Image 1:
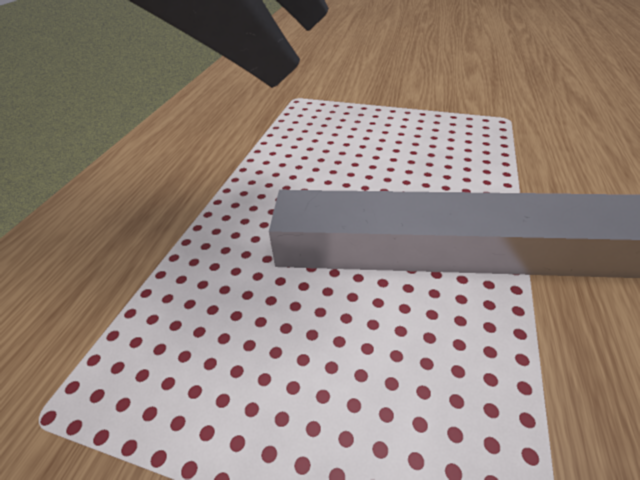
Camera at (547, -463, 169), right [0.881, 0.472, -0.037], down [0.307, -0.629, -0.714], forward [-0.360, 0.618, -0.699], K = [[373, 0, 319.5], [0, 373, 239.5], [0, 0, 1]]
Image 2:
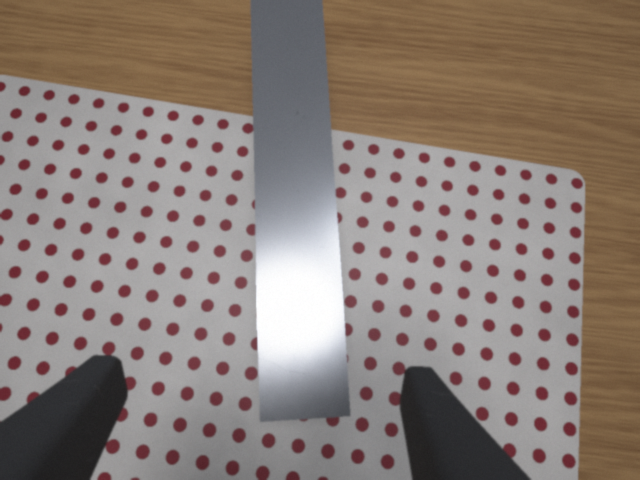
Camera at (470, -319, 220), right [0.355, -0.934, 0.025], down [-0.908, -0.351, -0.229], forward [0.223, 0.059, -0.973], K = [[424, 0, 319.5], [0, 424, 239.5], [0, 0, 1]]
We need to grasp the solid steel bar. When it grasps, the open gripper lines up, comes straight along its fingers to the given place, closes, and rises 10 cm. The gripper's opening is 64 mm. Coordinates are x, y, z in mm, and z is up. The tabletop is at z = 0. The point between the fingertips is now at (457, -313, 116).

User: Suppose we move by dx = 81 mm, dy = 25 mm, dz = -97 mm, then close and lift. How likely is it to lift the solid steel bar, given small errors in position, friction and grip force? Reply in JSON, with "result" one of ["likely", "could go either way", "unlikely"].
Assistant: {"result": "could go either way"}

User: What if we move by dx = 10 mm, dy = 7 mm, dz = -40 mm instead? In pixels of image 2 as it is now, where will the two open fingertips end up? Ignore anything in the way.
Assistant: (172, 327) and (366, 334)

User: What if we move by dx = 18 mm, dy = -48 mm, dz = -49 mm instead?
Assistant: (335, 365) and (519, 372)

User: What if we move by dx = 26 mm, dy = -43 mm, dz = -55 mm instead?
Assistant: (327, 338) and (501, 344)
